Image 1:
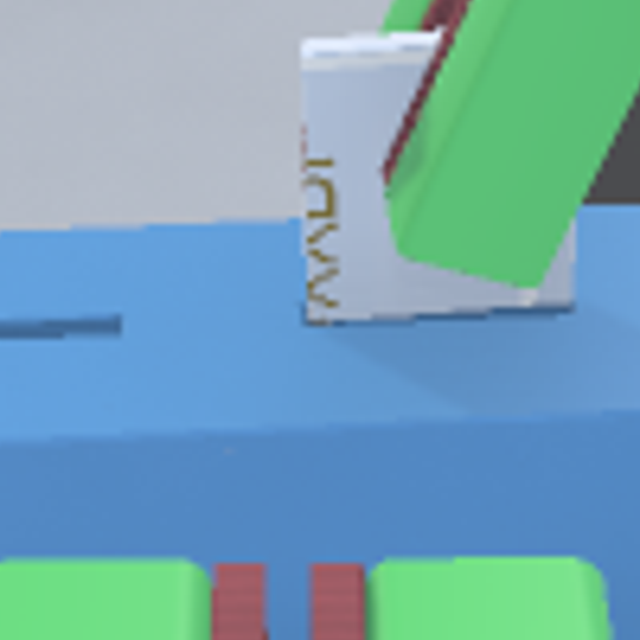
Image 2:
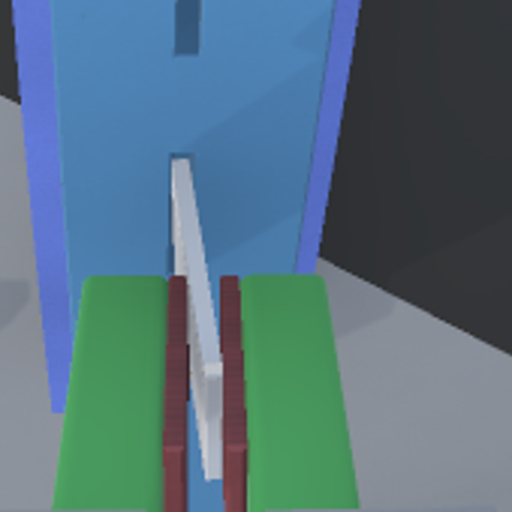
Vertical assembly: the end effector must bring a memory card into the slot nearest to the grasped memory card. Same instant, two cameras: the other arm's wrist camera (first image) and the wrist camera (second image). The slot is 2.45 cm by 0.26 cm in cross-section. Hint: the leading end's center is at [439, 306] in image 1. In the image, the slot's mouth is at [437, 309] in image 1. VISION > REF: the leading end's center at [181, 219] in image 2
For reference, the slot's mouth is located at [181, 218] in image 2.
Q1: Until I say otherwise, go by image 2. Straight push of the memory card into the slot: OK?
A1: Not yet. Tilt the memory card's back end 7.2° to the left, pivoting on its leading end. Twist it 2.4° clockwise, as seen from its back end. Then slide it straight in.
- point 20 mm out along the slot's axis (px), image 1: [438, 127]
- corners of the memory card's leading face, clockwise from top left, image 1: [307, 308], [569, 287], [572, 303], [309, 324]
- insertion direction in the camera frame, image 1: [0.01, 0.76, 0.64]
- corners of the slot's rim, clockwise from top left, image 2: [172, 154], [194, 154], [188, 275], [169, 274]
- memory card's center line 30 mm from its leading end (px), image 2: [212, 417]
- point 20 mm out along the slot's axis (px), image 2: [180, 345]
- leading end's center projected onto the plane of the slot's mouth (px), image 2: [181, 217]
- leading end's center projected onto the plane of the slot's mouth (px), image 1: [439, 309]

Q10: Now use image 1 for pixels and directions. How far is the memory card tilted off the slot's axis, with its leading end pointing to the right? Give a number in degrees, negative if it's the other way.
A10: -0.2
